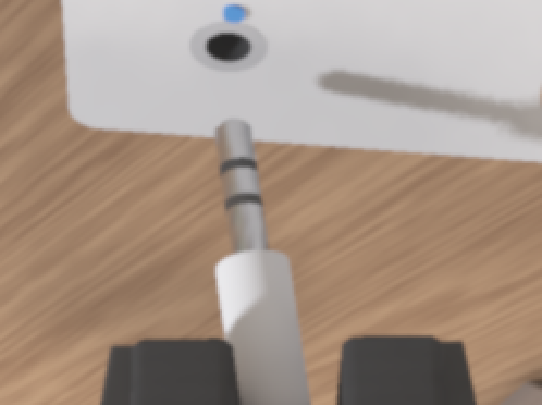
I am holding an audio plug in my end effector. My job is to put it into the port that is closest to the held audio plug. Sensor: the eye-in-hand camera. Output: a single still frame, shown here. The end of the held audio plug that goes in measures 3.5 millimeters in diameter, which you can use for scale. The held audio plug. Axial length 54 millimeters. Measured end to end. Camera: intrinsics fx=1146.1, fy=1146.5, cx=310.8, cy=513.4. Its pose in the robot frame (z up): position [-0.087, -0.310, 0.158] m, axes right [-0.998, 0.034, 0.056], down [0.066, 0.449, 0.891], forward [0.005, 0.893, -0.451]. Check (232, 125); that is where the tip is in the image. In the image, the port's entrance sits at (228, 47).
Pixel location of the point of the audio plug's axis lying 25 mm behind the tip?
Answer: (269, 381)
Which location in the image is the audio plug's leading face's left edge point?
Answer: (219, 126)
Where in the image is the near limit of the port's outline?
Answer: (228, 31)
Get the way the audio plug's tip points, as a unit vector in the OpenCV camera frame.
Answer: [-0.15, -0.97, 0.18]
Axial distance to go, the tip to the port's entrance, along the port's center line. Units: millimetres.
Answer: 7 mm
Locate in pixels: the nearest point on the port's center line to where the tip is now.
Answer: (228, 110)
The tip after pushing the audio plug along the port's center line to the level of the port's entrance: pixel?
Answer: (231, 63)
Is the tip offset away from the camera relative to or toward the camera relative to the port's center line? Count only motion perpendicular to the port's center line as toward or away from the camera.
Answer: away
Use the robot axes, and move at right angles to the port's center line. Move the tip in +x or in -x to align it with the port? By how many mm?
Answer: 0 mm
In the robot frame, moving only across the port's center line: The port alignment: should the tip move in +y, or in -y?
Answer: -y
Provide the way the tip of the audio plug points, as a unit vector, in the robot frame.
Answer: [0.08, -0.28, -0.96]
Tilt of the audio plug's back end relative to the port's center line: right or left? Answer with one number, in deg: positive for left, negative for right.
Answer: -7
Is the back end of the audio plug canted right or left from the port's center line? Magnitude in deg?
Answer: right, 7°
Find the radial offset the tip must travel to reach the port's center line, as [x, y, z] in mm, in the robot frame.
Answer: [0.1, -2.3, 0.5]
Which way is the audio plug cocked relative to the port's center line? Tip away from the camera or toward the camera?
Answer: toward
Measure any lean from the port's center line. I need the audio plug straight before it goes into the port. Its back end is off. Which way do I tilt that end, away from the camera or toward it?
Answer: Toward the camera.
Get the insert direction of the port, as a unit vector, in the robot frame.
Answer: [-0.04, -0.21, -0.98]
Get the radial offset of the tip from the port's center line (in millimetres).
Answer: 2 mm
